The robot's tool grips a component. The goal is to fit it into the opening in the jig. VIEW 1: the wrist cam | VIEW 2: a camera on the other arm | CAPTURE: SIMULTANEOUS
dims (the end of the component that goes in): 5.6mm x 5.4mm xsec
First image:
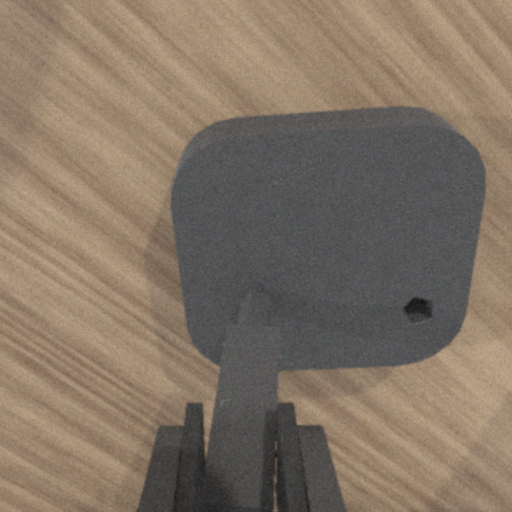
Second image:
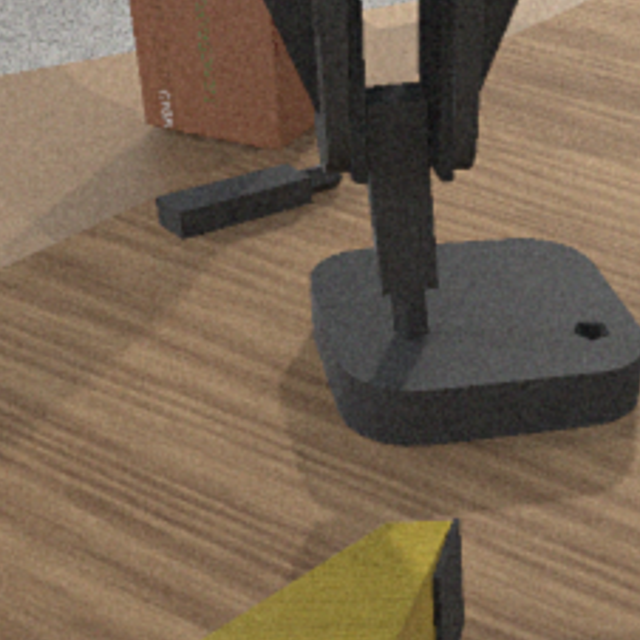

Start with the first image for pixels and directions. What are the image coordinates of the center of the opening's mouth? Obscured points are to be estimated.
(418, 311)
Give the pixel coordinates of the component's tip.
(256, 301)
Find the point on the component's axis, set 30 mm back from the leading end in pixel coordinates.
(243, 446)
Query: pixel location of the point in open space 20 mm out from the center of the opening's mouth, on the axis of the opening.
(457, 391)
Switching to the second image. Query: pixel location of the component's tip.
(412, 330)
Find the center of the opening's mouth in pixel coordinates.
(591, 330)
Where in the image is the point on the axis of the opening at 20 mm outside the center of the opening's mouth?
(602, 218)
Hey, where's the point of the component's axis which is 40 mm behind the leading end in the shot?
(390, 94)
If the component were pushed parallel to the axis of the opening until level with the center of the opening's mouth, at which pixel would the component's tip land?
(412, 332)
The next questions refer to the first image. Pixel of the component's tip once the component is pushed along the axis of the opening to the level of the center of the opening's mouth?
(256, 299)
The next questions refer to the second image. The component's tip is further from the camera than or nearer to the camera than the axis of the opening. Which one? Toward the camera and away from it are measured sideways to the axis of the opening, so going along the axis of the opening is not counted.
Nearer
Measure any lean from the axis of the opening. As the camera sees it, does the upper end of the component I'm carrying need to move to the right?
Yes
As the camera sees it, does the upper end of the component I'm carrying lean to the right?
No
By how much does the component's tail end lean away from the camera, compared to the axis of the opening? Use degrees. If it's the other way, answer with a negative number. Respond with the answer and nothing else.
-7
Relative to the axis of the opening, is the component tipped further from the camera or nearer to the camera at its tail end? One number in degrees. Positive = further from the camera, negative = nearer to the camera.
-7
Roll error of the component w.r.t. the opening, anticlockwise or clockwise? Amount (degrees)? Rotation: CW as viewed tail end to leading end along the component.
Clockwise, 3 deg
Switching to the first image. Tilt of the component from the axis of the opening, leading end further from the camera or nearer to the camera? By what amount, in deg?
Nearer, 4 deg
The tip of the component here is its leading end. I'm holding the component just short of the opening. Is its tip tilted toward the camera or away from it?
Toward the camera.
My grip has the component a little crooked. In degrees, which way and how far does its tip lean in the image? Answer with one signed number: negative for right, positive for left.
-7°
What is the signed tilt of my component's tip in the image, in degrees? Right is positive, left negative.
7°
